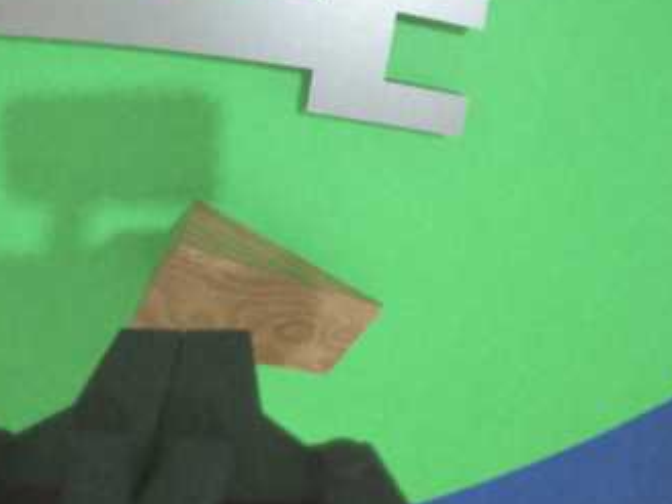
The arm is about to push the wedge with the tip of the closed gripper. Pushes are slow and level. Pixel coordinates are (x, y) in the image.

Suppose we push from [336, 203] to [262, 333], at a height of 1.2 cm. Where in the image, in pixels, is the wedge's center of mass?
[237, 295]

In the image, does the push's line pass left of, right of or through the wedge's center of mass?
Right of it

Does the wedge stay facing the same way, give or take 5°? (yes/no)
no
